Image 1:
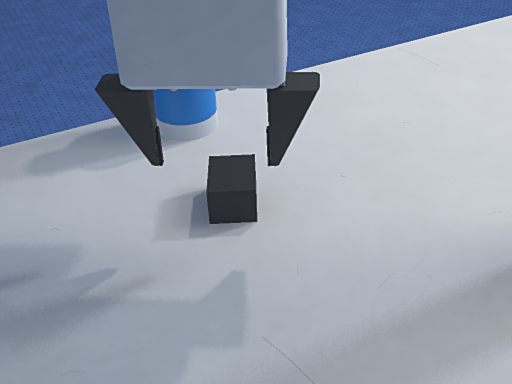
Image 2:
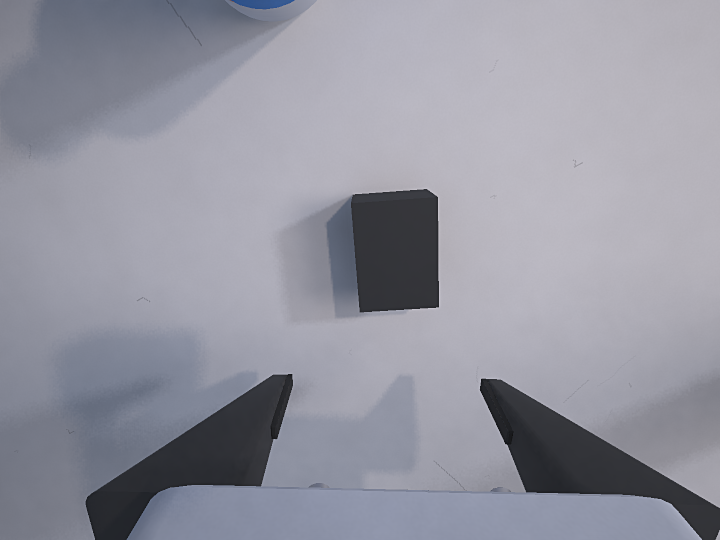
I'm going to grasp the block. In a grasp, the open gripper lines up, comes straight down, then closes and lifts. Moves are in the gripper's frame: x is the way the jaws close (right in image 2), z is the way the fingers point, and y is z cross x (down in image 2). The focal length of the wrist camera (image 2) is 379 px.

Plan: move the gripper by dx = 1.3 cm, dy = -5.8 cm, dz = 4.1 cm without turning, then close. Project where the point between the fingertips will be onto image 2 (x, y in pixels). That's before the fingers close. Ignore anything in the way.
(418, 204)

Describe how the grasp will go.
It's held firmly, and lifts cleanly.

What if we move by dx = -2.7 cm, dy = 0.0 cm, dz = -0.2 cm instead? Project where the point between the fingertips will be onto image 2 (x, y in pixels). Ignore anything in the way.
(310, 382)

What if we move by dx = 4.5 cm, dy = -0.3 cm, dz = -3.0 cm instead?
(550, 436)

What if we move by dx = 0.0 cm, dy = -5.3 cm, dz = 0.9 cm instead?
(391, 234)

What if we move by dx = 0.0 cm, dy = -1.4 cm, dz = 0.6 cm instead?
(387, 337)

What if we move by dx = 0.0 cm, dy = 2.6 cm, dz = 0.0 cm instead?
(383, 439)

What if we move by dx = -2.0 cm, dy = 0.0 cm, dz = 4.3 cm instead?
(338, 326)

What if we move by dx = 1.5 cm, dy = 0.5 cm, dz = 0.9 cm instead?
(423, 380)

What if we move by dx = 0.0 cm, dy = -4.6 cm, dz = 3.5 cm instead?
(386, 234)
